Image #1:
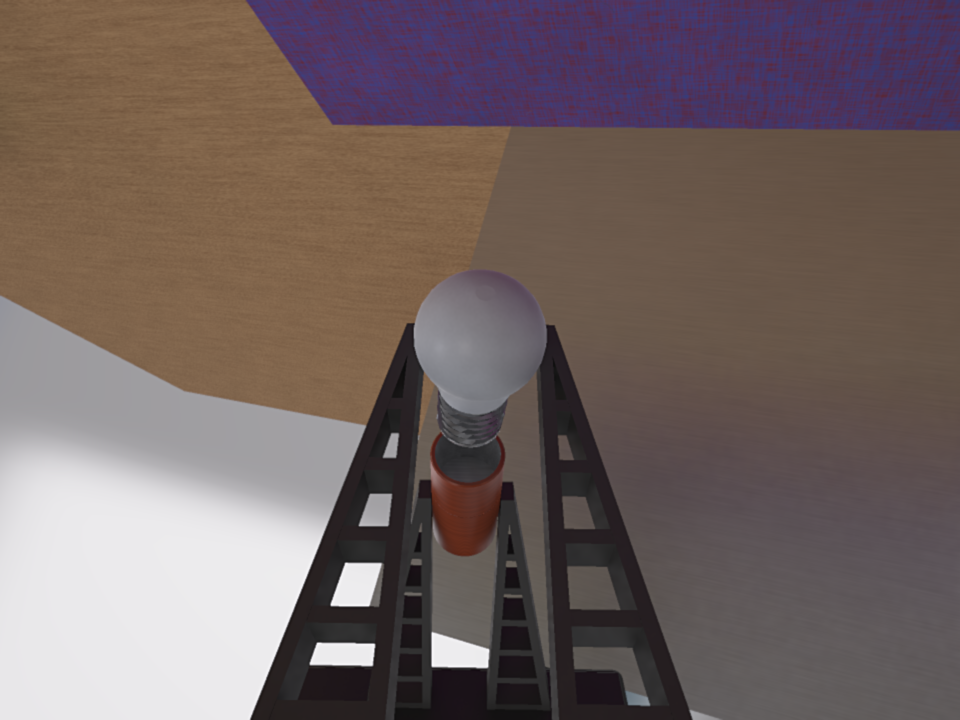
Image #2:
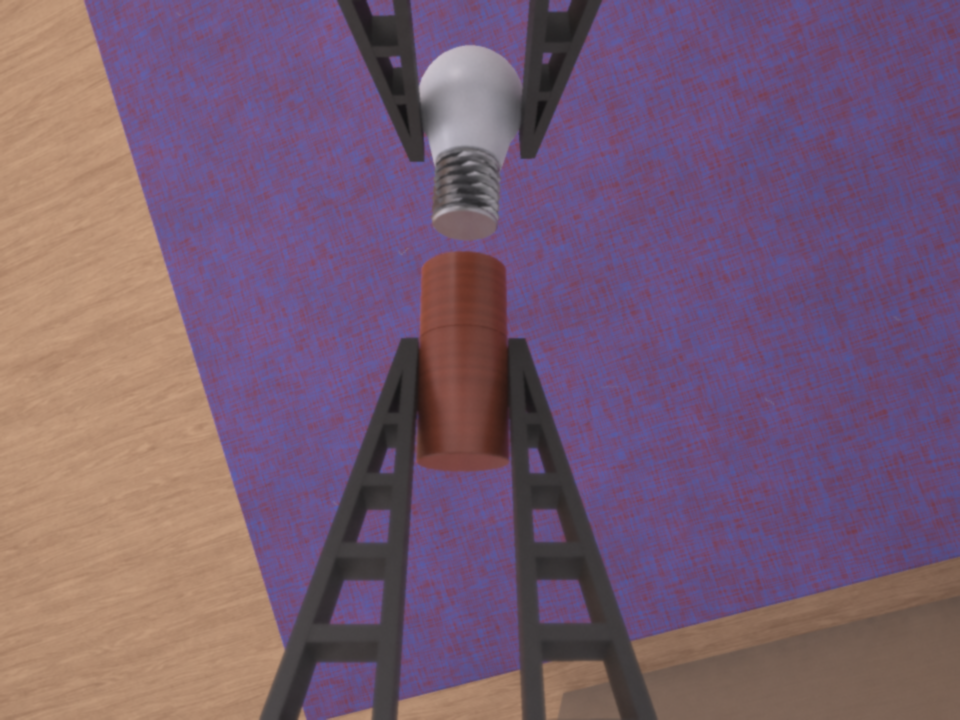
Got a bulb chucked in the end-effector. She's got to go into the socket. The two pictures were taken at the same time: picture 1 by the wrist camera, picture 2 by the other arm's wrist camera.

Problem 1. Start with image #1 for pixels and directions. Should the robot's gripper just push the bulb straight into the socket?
No. Tilt the bulb's tail end 2° to the left and 3° away from the viewer, pivoting on its leading end. Shift the bulb 2.0 mm toward the viewer. Then push it straight in.
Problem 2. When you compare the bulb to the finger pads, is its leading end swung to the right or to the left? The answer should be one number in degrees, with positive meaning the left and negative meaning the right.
4
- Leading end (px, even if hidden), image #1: (469, 419)
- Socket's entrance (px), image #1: (467, 453)
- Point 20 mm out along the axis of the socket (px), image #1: (469, 411)
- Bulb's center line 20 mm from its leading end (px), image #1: (475, 375)
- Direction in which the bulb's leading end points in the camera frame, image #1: [-0.08, 0.57, 0.82]
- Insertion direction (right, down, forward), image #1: [-0.04, 0.61, 0.79]
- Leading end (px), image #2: (464, 226)
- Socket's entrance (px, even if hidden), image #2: (464, 270)
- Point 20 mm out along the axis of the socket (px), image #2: (464, 197)
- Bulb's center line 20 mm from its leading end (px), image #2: (468, 155)
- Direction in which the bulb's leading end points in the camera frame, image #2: [-0.04, 0.96, -0.28]
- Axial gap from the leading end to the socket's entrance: 13.2 mm
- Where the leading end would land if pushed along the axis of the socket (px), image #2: (464, 274)
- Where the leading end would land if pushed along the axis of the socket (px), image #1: (468, 446)
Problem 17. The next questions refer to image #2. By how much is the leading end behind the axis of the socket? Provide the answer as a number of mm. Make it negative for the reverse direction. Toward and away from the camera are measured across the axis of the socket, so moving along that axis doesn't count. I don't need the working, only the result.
2.0
